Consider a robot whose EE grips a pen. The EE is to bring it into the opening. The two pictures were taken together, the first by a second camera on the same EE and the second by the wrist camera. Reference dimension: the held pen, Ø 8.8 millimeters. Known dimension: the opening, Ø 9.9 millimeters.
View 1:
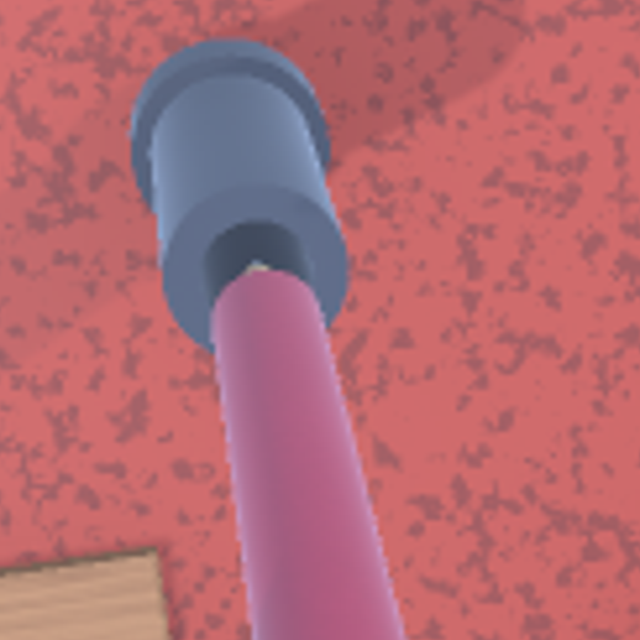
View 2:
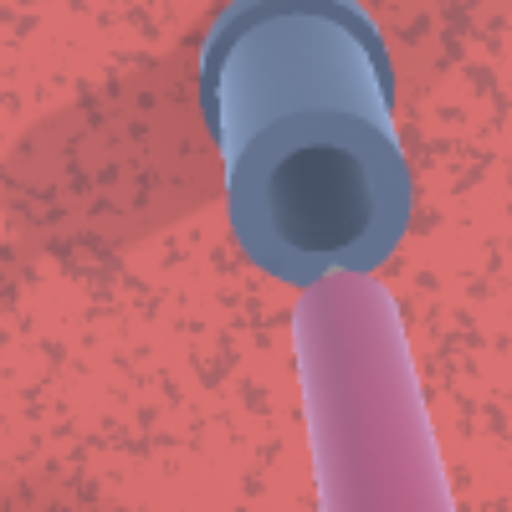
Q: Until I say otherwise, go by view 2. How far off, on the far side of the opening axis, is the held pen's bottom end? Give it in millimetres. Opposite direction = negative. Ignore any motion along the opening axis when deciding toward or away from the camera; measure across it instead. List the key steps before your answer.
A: View 2: leading end at (333, 268), opening at (320, 199)
View 1: leading end at (255, 265), opening at (256, 273)
Let g be the gap along the axis, d the offset away from view 2's camera, and s the offset to the right in view 2
s ≈ -0.1 mm
In view 2 it looks 6.1 mm out along the axis: 0.29 g + 0.96 d = 6.1
In view 1 it looks -0.7 mm out along the axis: 0.32 g - 0.95 d = -0.7
Solving: g = 8.8 mm, d = 3.7 mm
Answer: 3.7
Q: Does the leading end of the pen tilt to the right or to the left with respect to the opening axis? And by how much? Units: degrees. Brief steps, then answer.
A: Leading end at (333, 268)
30 mm back along its center line: (361, 393)
If it were straight, that would be at (359, 393)
The difference has a component of 2.0 px to the right
At about 13.28 px/mm, that's 2.0 / 13.28 = 0.2 mm
Its tail end leans asin(0.2 / 30) = 0° that way
Answer: 0°
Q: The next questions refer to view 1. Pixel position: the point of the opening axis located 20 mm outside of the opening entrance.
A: (272, 352)
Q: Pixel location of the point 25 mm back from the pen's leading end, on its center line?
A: (276, 369)
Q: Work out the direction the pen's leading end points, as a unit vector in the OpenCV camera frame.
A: [-0.06, -0.15, 0.99]
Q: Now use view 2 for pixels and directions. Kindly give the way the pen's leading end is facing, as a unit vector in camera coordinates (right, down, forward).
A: [-0.08, -0.14, 0.99]
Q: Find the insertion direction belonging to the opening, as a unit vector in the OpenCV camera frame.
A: [-0.07, -0.14, 0.99]
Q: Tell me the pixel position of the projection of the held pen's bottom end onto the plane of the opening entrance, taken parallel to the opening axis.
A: (327, 238)
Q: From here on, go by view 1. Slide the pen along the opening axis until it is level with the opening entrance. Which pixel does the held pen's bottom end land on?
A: (249, 234)
